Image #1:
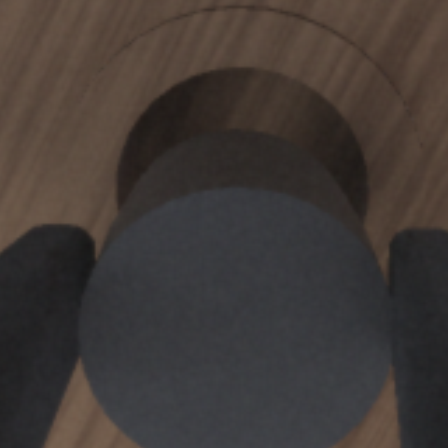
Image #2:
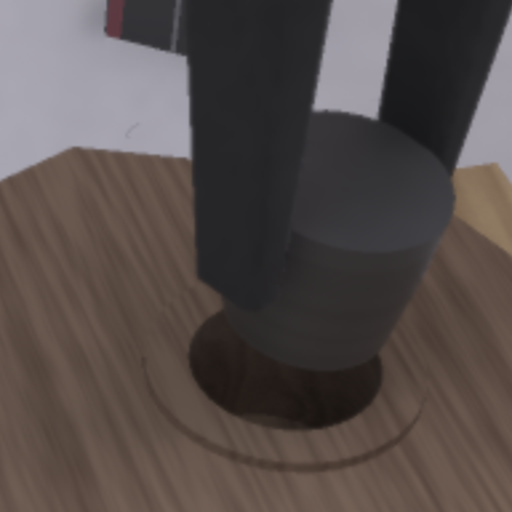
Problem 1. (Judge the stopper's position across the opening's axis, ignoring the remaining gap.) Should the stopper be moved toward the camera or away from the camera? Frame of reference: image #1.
toward the camera

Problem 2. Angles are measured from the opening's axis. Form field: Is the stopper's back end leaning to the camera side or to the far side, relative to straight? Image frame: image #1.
The back end leans 4.3° to the far side.

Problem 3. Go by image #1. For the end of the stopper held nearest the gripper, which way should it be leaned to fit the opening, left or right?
left

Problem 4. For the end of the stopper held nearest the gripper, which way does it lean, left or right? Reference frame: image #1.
right
